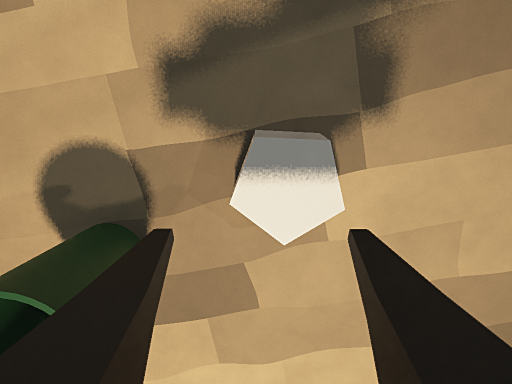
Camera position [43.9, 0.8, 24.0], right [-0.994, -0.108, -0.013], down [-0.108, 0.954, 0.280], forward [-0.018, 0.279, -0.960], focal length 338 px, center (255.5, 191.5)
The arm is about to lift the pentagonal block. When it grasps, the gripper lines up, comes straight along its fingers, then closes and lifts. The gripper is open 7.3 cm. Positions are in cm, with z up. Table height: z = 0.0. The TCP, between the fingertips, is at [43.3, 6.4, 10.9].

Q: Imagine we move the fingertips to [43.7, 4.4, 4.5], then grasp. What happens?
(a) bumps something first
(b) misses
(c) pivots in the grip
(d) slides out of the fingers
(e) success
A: b
